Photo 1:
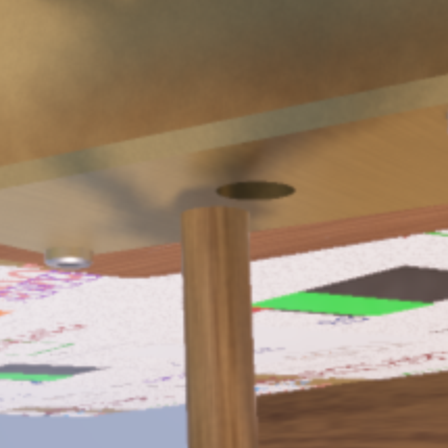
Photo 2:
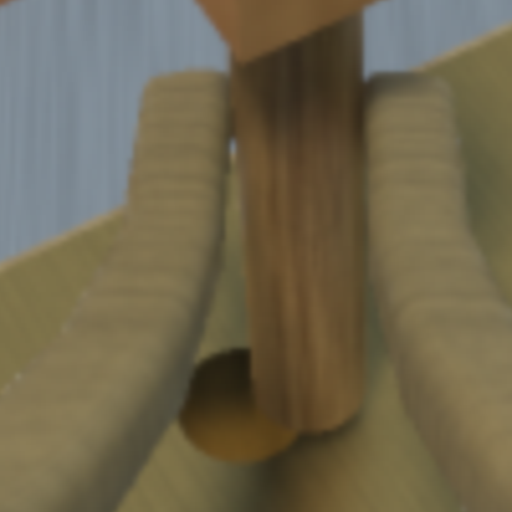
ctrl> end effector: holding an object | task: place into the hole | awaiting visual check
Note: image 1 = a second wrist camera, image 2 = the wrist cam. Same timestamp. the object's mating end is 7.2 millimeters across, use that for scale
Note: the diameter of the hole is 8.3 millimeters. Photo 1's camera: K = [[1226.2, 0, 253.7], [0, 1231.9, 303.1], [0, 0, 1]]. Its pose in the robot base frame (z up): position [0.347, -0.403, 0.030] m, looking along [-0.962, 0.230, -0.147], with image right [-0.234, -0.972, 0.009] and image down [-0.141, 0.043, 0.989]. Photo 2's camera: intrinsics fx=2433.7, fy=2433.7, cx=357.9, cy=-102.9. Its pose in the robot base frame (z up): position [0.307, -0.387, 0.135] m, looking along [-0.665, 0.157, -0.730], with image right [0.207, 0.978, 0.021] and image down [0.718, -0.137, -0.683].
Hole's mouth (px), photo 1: (255, 191)
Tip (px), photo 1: (214, 214)
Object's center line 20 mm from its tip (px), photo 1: (221, 407)
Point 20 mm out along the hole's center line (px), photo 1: (257, 383)
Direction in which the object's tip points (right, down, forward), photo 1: [-0.04, -0.99, 0.15]
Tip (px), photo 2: (309, 382)
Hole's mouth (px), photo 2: (241, 404)
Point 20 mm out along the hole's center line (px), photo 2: (236, 220)
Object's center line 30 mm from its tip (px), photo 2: (296, 83)
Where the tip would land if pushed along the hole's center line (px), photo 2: (309, 402)
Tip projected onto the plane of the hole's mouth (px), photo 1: (214, 192)
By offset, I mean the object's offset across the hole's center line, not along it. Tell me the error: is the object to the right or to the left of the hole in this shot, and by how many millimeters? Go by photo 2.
To the right, 4.3 millimeters
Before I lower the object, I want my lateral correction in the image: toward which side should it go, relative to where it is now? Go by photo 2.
The left.
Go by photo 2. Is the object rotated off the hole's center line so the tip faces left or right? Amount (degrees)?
Right, 2°
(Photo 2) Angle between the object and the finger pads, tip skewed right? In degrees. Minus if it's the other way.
2
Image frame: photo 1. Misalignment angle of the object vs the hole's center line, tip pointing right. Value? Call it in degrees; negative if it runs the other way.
-2
